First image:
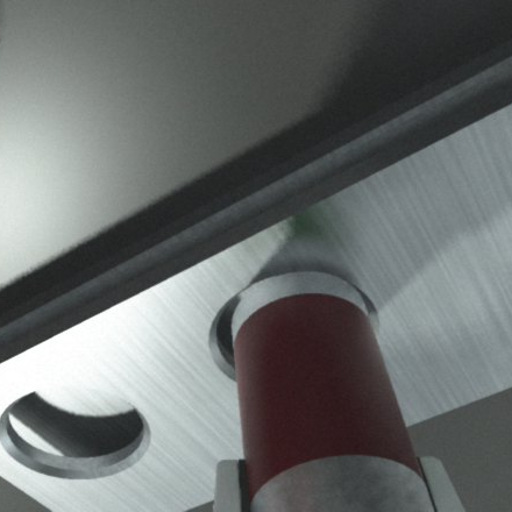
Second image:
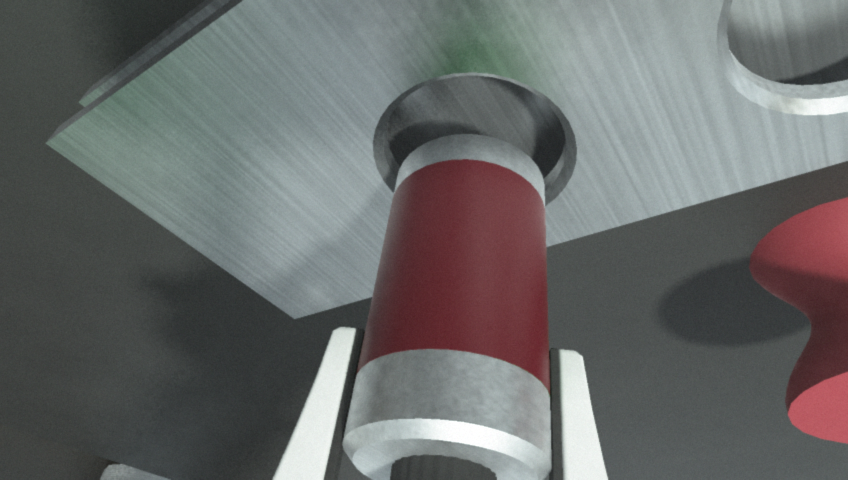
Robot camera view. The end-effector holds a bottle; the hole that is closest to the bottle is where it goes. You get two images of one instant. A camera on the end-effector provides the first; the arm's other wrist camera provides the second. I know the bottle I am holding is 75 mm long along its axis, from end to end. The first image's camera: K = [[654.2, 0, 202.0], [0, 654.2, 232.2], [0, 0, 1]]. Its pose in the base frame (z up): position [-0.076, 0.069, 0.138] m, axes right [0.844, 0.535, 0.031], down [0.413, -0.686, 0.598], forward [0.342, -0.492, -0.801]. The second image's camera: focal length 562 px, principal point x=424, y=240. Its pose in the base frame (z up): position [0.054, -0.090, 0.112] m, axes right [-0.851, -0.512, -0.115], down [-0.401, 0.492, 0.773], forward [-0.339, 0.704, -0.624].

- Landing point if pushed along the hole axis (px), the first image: x=297, y=316

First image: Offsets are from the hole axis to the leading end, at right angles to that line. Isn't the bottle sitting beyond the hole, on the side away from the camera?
No

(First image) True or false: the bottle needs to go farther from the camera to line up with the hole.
True
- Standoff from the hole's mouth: 0.1 mm
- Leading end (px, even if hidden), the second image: x=470, y=184
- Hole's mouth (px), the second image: x=472, y=159
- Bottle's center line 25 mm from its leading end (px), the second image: x=461, y=274
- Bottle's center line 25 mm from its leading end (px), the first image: x=314, y=398
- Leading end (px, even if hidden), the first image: x=297, y=317
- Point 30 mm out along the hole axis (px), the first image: x=313, y=438

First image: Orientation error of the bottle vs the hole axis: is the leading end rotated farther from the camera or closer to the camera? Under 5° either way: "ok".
ok
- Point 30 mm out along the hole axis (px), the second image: x=462, y=272
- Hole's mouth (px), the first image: x=293, y=338
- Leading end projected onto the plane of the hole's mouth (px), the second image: x=470, y=184
